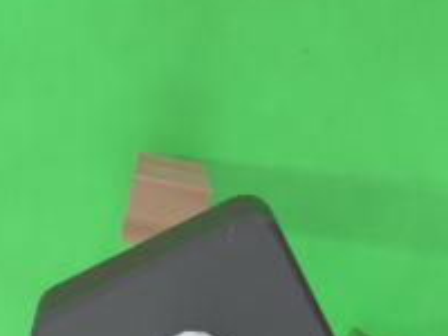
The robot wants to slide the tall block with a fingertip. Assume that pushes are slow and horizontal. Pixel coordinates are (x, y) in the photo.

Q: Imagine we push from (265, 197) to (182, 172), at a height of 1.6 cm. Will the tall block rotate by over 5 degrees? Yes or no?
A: Yes
